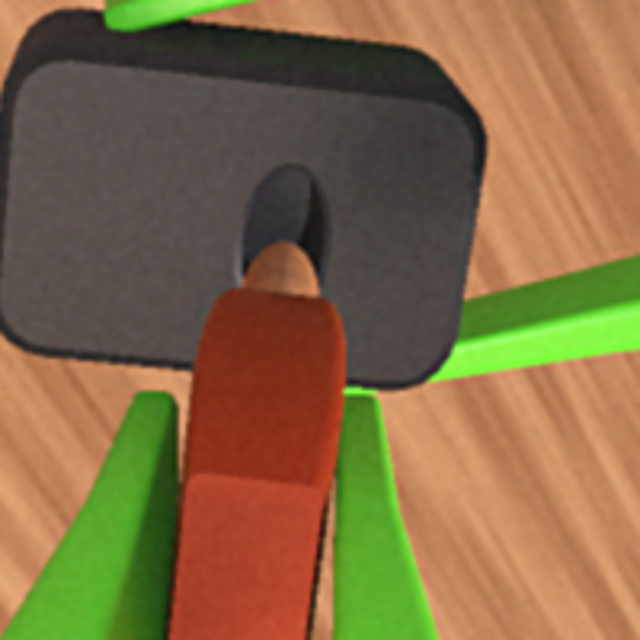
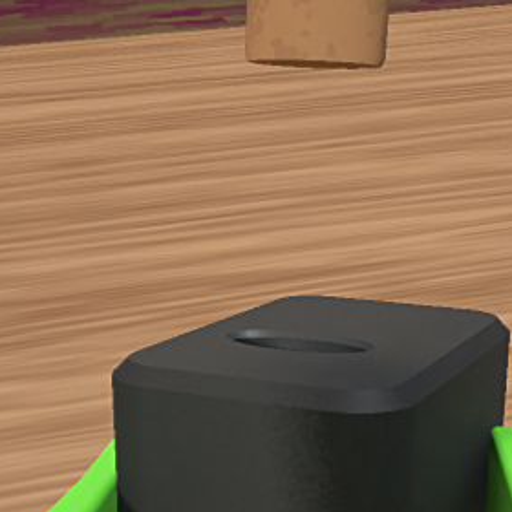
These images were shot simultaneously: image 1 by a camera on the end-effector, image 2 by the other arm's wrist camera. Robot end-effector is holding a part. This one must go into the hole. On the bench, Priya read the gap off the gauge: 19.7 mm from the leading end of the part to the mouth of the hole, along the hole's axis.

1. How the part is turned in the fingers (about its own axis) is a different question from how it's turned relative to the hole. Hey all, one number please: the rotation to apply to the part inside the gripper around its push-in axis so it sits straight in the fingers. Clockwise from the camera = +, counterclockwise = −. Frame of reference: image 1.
-6°
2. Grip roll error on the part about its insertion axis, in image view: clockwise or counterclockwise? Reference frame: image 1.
clockwise
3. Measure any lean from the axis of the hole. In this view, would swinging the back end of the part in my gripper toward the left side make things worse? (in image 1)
Yes
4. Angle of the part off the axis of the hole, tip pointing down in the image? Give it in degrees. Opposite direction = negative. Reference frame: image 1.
1
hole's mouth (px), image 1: (283, 248)
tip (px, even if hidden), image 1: (275, 324)
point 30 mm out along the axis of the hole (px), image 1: (316, 382)
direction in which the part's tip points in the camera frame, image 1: [0.04, -0.34, 0.94]
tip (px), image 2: (313, 64)
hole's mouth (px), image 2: (299, 341)
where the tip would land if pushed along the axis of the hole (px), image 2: (309, 337)
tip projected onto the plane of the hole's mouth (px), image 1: (259, 243)
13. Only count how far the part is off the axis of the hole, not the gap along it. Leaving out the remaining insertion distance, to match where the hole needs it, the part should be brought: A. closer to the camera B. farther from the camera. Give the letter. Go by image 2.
A
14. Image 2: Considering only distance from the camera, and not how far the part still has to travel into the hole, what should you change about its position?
Move it closer to the camera
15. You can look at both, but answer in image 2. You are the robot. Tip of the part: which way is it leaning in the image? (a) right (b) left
b
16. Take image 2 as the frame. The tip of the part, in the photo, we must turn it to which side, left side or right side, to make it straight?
right
